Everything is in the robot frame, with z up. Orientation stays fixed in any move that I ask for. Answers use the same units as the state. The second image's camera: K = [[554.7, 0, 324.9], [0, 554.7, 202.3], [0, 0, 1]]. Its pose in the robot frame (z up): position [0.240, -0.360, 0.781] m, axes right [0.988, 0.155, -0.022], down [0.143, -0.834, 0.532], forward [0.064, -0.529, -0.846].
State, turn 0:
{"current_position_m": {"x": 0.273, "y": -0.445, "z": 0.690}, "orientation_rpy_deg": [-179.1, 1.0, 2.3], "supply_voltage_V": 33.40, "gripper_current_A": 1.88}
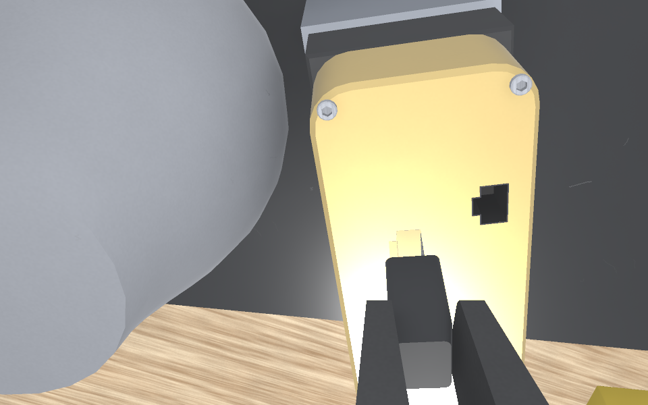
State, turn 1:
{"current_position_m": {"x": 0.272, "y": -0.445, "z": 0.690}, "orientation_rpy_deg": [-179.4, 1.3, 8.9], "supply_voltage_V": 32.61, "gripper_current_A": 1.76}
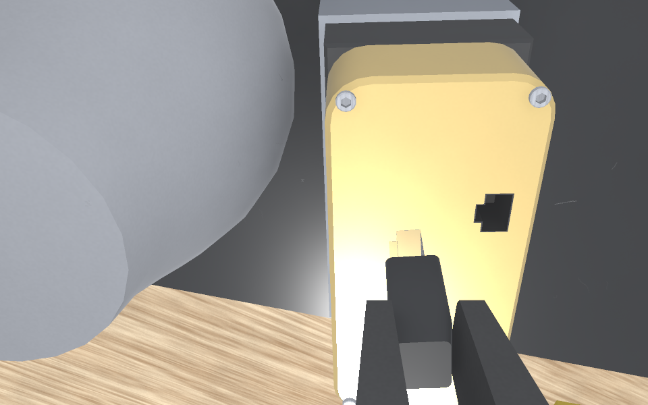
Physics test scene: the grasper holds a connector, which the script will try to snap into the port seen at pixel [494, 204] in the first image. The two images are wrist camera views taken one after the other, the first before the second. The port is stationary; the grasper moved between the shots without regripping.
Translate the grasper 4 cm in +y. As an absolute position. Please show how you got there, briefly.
Now at {"x": 0.272, "y": -0.445, "z": 0.690}
Move by {"x": 0.000, "y": 0.040, "z": 0.000}
x: 0.272 + 0.000 = 0.272
y: -0.445 + 0.040 = -0.405
z: 0.690 + 0.000 = 0.690
=> {"x": 0.272, "y": -0.405, "z": 0.690}
